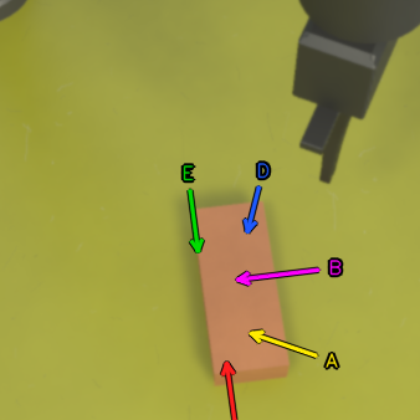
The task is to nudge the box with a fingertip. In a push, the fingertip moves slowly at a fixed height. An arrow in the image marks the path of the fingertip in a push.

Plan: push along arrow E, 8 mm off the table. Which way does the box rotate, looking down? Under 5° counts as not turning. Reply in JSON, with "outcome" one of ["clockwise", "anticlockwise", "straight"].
{"outcome": "anticlockwise"}
